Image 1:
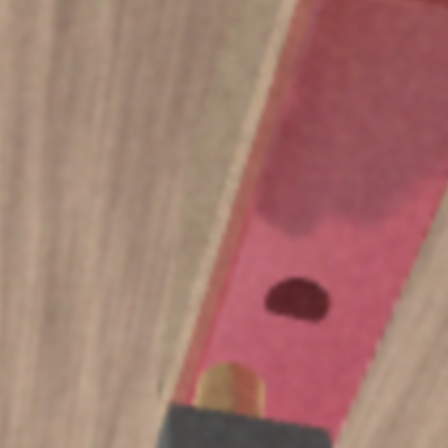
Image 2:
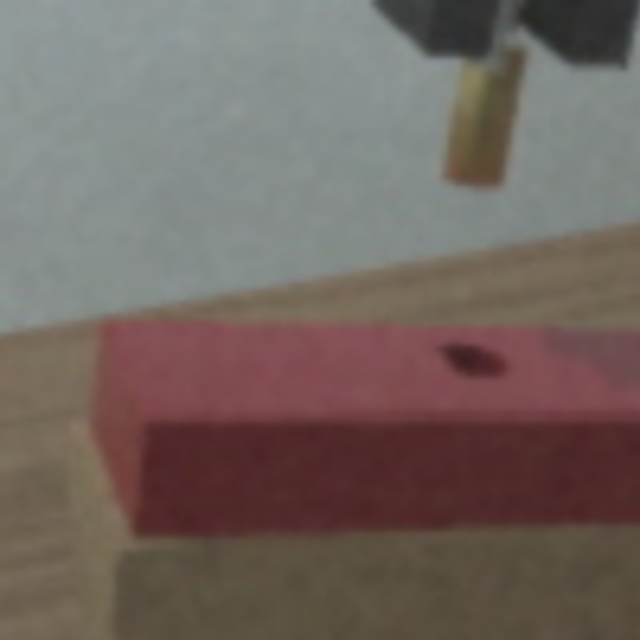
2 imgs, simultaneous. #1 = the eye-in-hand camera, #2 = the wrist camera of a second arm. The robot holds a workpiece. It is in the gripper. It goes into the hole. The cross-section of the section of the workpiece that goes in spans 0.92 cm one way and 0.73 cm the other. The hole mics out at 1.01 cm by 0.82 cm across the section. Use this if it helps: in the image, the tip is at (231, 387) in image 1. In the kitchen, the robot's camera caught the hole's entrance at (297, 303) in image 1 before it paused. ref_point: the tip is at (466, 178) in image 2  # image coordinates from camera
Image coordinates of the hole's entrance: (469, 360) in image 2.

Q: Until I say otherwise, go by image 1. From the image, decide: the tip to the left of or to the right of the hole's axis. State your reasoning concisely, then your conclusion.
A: Tip at (231, 387), hole at (297, 303)
Gap along the axis ≈ 19.9 mm
Pushed straight in, it lands at (233, 290)
Its miss has a component of 63.5 px to the left
Scale that way ≈ 6.54 px/mm
Offset = 63.5 / 6.54 = 9.7 mm
Answer: left
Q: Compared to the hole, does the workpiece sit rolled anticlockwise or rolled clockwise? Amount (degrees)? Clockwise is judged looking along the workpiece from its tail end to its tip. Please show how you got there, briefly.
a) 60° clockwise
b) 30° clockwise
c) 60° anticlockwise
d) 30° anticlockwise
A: Across its tip, its midline runs from (208, 368) to (253, 405)
Matched to the hole, that would run from (200, 378) to (261, 395)
So it's rolled about 30° clockwise
Answer: b
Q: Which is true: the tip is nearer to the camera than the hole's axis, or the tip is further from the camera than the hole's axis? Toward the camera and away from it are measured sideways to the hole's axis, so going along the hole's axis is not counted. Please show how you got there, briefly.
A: Image 1: tip at (231, 387), hole at (297, 303)
Image 2: tip at (466, 178), hole at (469, 360)
Let g be the gap along the axis, d the offset away from image 1's camera, and s the offset to the right in image 1
s ≈ -9.7 mm
In image 1 it looks 11.0 mm out along the axis: 0.66 g + 0.75 d + 0.03 s = 11.0
In image 2 it looks 21.8 mm out along the axis: 0.93 g - 0.25 d - 0.28 s = 21.8
Solving: g = 19.9 mm, d = -2.4 mm
Answer: nearer
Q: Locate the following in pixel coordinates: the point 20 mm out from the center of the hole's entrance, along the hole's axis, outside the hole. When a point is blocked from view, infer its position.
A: (302, 401)
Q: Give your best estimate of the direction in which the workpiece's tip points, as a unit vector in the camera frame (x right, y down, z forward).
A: [0.12, -0.44, 0.89]
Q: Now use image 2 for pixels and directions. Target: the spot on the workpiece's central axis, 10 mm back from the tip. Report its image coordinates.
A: (480, 98)
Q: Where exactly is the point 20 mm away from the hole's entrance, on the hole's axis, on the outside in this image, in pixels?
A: (499, 206)
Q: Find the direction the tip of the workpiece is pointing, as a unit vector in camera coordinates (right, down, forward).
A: [-0.16, 0.92, 0.35]
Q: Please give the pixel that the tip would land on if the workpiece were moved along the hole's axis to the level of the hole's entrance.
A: (439, 328)
